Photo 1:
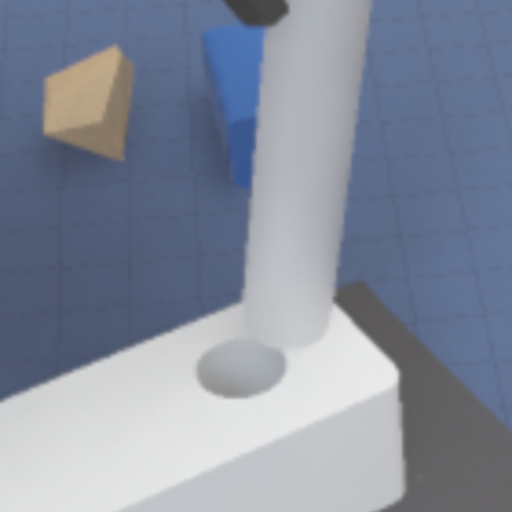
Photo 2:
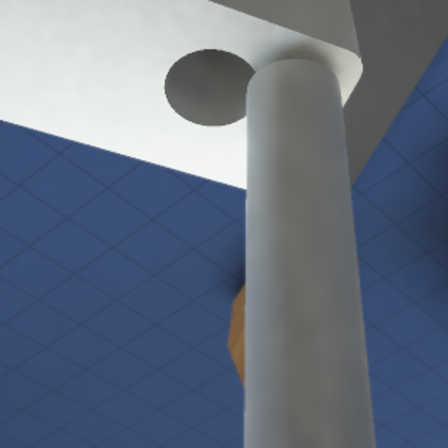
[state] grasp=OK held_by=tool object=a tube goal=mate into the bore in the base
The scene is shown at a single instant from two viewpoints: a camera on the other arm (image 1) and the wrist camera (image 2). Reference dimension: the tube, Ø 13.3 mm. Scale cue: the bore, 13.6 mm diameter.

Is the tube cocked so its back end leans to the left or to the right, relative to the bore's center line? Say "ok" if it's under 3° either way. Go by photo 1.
Right
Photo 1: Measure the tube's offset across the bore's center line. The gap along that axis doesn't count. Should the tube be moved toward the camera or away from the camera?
toward the camera
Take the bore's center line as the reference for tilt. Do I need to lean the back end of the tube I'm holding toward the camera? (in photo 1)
No.
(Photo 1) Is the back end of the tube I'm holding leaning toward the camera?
Yes.
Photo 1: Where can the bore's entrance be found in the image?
(241, 368)
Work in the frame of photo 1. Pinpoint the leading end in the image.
(286, 317)
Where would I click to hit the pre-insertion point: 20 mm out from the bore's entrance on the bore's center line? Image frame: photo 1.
(227, 263)
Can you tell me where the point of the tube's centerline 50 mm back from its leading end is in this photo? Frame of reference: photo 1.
(312, 67)
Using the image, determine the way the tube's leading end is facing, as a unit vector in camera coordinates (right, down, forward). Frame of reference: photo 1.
[-0.19, 0.65, 0.73]
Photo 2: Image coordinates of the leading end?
(293, 92)
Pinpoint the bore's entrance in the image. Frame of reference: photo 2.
(212, 89)
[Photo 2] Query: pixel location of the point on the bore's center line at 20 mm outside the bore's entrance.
(207, 183)
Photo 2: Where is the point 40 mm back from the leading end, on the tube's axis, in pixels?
(305, 360)
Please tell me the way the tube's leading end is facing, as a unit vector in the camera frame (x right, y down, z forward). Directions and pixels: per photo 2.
[-0.05, -0.75, 0.66]
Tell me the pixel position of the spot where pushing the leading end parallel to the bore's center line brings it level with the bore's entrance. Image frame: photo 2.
(293, 86)
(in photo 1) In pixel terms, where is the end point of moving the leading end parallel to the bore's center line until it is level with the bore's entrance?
(287, 324)
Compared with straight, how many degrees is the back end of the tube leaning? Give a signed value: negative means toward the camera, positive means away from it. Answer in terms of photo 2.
+11.4°
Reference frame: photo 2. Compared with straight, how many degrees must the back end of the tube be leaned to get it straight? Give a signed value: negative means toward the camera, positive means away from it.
-11.4°
